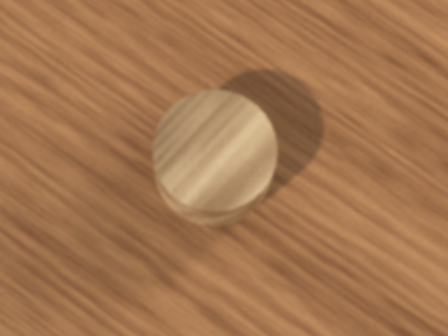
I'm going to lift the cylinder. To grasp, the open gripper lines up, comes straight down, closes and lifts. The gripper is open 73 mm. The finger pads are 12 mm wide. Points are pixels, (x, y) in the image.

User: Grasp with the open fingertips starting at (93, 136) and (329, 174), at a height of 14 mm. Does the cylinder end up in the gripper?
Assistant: Yes
